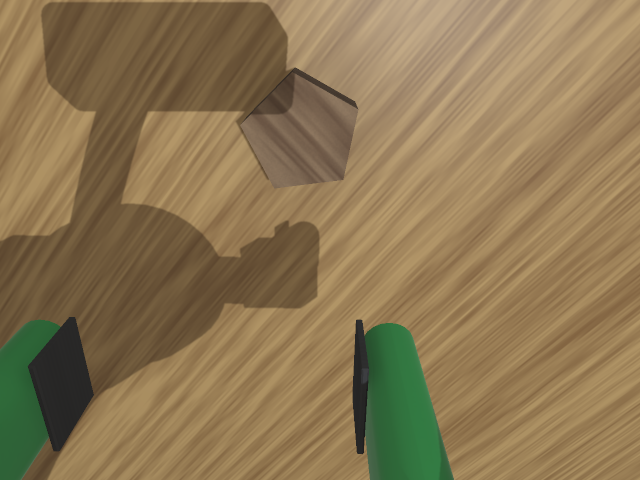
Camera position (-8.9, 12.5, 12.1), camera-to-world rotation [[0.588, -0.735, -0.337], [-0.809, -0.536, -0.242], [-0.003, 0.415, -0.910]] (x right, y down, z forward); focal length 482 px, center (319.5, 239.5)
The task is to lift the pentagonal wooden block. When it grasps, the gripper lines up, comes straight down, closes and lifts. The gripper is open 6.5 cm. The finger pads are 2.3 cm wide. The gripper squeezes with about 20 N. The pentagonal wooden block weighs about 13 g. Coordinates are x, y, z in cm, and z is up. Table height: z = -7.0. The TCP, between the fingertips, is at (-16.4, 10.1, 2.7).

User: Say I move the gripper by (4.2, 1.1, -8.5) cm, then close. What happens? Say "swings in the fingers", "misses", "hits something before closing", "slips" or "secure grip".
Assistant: secure grip

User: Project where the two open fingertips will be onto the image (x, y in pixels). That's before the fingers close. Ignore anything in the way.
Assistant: (209, 121) and (385, 123)

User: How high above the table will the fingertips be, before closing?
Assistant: 1.2 cm

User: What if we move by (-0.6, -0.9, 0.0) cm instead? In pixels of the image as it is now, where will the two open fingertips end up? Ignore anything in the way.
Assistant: (108, 388) and (367, 390)

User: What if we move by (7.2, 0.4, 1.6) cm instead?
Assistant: (206, 112) and (616, 116)
